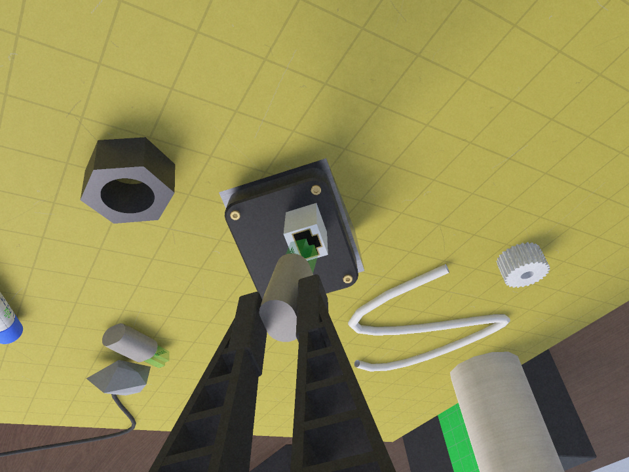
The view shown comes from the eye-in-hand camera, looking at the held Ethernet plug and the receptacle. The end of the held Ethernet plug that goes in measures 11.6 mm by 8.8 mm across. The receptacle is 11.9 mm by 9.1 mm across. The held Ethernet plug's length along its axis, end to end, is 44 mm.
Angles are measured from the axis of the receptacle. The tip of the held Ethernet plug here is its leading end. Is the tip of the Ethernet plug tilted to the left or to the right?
The tip is tilted to the right.
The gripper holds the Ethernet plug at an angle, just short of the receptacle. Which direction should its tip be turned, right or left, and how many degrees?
Left, 9.0 degrees
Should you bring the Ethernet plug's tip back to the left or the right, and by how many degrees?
The left, 9.0°
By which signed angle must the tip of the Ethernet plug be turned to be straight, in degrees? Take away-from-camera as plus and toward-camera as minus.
+3.7°
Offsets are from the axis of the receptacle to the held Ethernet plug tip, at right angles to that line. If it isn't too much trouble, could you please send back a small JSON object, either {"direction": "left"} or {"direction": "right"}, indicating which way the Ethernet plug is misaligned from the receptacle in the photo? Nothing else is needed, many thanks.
{"direction": "left"}
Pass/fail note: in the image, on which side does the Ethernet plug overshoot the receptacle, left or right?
Left
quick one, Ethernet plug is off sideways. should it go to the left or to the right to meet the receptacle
to the right
